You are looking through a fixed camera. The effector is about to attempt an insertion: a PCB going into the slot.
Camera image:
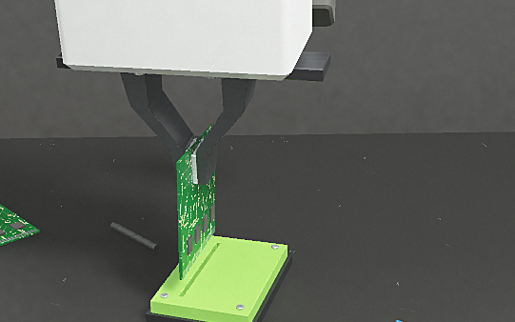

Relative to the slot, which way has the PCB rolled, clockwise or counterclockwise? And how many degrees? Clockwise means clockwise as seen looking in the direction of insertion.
Counterclockwise, 3°
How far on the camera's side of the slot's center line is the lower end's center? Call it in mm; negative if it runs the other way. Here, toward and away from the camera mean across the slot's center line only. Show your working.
Lower end at (198, 254), slot at (200, 267)
Gap along the axis ≈ 8.8 mm
Pushed straight in, it lands at (198, 268)
Its miss has a component of 1.0 px closer to the camera
Scale that way ≈ 0.9 px/mm
Offset = 1.0 / 0.9 = 1.1 mm
Final answer: 1.1
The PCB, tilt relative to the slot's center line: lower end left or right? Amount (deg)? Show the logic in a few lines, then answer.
Lower end at (198, 254)
50 mm back along its center line: (197, 164)
If it were straight, that would be at (194, 166)
The difference has a component of 2.2 px right
At about 1.98 px/mm, that's 2.2 / 1.98 = 1.1 mm
Its rear end leans asin(1.1 / 50) = 1° that way, so its lower end points left
Final answer: Left, 1°
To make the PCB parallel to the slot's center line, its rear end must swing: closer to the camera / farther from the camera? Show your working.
If it were straight, the PCB would be seen about 63° from end-on
It's seen about 64° from end-on
Its rear end leans 64 - 63 = 1° farther from the camera, so its lower end points closer to the camera
Final answer: Closer
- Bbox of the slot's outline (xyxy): [179, 242, 220, 296]
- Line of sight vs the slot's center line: 62°
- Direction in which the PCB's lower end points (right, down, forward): [0.04, 0.93, 0.36]
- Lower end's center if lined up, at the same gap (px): (200, 253)
